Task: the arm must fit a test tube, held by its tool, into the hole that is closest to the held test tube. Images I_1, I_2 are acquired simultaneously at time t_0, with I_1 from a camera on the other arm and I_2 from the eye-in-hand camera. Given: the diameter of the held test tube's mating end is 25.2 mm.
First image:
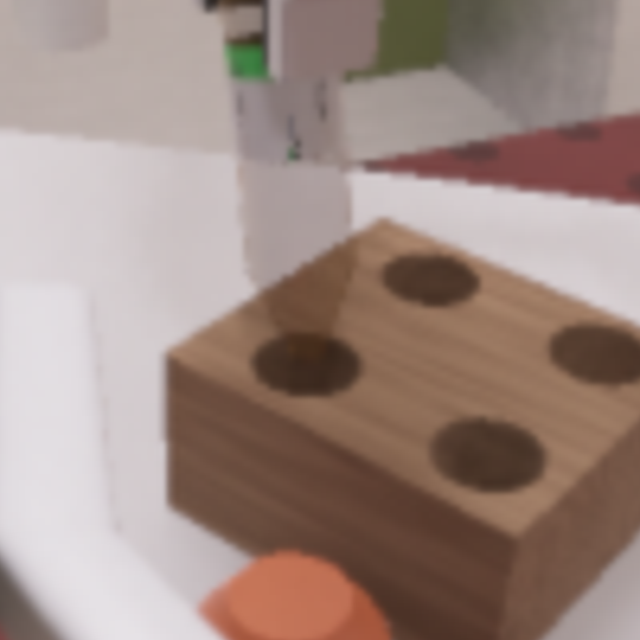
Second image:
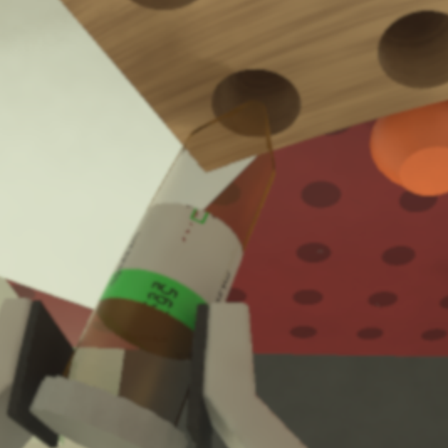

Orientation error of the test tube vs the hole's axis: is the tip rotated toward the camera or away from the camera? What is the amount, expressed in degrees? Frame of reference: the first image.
toward, 13.7°
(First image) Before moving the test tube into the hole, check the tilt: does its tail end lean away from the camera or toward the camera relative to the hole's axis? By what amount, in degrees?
away, 13.7°
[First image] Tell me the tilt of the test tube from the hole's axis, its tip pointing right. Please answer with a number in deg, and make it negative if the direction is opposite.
6.4
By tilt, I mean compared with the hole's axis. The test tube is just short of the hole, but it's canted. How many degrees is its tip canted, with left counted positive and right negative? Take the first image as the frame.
-6.4°
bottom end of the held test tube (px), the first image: x=307, y=357
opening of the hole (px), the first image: x=306, y=364
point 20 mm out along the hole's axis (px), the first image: x=310, y=291
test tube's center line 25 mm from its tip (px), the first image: x=299, y=255
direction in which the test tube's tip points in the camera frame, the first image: [0.10, 0.94, 0.33]
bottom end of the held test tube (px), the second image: x=256, y=108
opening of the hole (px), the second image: x=256, y=104
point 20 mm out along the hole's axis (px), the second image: x=252, y=151
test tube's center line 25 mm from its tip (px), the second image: x=226, y=166
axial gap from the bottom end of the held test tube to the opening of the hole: 1.9 mm
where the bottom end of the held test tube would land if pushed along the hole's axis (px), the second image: x=256, y=104
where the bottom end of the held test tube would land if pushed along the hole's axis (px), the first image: x=307, y=364
